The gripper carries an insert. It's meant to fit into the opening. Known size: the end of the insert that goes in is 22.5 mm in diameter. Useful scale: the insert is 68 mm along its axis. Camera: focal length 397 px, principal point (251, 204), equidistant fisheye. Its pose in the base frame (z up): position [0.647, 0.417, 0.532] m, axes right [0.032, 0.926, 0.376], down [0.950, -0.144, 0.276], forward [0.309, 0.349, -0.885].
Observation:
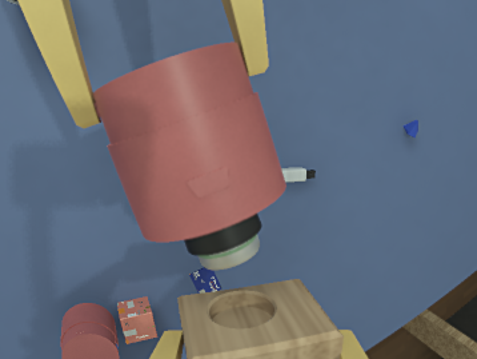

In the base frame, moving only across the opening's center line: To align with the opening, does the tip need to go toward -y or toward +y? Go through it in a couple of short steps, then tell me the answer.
Move to the right ≈ 2.9 mm, along [0.00, 0.95, 0.32]
Move further from the camera ≈ 2.3 mm, along [0.00, 0.32, -0.95]
y: 2.9 × 0.95 + 2.3 × 0.32 = 3.5 mm
So: +y
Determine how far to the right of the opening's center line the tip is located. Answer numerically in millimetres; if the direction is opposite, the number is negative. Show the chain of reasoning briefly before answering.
Tip at (230, 254), opening at (241, 308)
Gap along the axis ≈ 24.6 mm
Pushed straight in, it lands at (234, 311)
Its miss has a component of 7.5 px to the left
Scale that way ≈ 2.58 px/mm
Offset = 7.5 / 2.58 = 2.9 mm
So: -2.9
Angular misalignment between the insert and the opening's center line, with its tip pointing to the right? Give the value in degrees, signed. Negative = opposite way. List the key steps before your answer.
Tip at (230, 254)
50 mm back along its center line: (182, 120)
If it were straight, that would be at (223, 112)
The difference has a component of 41.7 px to the left
At about 3.06 px/mm, that's 41.7 / 3.06 = 13.6 mm
Its back end leans asin(13.6 / 50) = 16° that way, so its tip points to the right
So: +16
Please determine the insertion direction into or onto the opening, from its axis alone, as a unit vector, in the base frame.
[1.00, 0.00, 0.00]
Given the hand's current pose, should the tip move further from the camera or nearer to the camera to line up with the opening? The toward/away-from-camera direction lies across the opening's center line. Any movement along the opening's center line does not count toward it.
Further
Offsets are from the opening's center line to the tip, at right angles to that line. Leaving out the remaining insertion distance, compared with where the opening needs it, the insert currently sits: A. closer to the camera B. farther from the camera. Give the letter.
A
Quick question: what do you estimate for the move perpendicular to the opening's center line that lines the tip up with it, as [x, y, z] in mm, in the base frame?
[0.0, 3.5, -1.2]
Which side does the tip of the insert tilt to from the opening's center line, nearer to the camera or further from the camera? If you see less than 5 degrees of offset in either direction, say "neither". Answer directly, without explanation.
neither
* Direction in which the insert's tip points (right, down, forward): [0.30, 0.91, 0.29]
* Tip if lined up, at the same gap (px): (238, 251)
